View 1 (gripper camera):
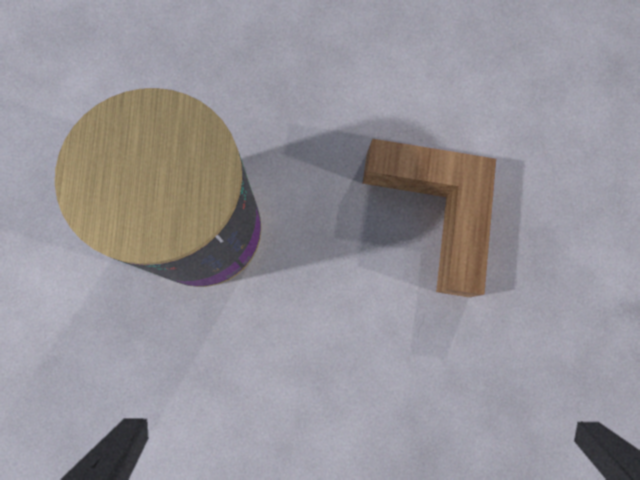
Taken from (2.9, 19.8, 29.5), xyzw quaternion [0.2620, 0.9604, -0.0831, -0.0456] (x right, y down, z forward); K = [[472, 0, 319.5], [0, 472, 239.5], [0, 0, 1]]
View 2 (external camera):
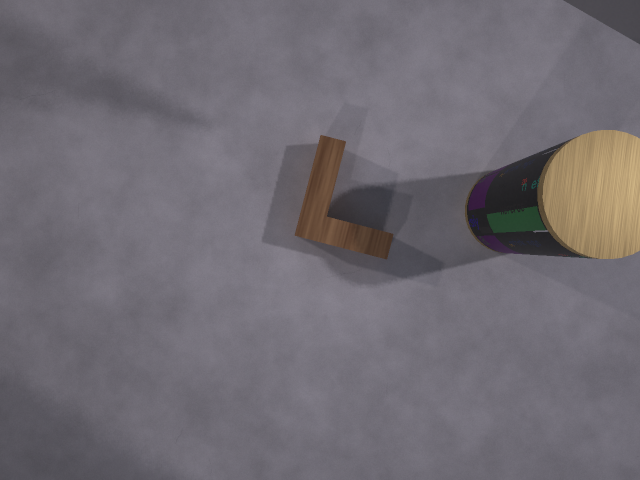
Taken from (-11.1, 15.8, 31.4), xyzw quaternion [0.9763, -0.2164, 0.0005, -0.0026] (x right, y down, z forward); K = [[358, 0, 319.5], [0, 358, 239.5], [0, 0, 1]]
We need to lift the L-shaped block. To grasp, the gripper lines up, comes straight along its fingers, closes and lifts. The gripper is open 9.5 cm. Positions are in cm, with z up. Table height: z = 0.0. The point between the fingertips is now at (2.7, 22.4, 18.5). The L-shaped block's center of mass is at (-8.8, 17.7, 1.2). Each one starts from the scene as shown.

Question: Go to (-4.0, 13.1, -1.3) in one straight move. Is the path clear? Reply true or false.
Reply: false

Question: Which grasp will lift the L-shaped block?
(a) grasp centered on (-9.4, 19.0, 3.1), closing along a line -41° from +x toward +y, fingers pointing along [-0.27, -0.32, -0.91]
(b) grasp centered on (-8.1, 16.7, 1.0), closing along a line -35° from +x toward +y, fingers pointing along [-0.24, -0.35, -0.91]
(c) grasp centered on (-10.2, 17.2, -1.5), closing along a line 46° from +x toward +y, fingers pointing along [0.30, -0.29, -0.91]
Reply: (b)

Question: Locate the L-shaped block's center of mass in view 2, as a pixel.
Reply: (334, 209)

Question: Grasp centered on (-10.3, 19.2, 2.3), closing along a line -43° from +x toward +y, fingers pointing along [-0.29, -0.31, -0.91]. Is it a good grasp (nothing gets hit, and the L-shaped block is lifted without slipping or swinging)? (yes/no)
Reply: yes

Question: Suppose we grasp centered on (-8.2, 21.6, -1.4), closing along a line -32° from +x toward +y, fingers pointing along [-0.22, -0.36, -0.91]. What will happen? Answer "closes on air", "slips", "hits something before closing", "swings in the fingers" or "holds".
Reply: hits something before closing

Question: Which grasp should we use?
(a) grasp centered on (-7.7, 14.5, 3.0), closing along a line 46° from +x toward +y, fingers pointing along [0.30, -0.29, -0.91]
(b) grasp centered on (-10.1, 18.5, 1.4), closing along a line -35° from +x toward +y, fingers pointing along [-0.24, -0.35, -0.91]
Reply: (b)

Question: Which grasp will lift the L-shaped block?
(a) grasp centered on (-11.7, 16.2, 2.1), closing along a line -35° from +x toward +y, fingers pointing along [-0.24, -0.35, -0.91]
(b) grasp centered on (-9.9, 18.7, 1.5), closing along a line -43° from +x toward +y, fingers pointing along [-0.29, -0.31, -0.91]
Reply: (b)

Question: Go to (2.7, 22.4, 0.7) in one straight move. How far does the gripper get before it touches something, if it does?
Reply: All the way
